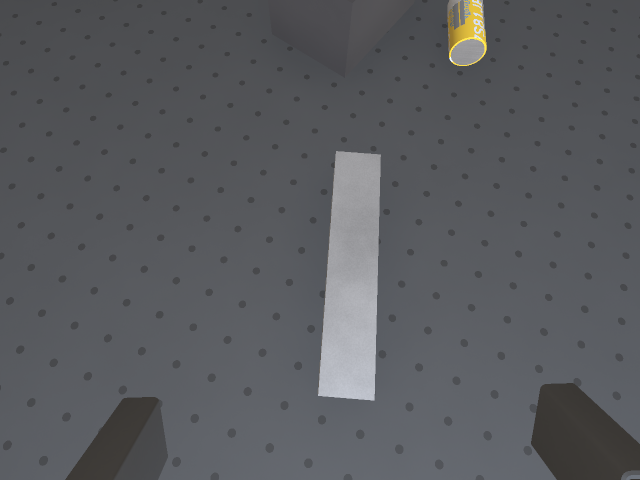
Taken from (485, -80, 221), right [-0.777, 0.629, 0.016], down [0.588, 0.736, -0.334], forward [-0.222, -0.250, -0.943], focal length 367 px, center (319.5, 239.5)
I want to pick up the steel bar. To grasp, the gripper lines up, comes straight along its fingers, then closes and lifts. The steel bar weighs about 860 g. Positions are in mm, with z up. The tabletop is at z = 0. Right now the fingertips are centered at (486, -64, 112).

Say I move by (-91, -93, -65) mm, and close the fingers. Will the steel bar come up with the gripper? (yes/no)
no

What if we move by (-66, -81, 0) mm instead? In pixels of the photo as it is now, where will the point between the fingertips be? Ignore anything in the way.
(344, 102)

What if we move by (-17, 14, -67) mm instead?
(386, 400)
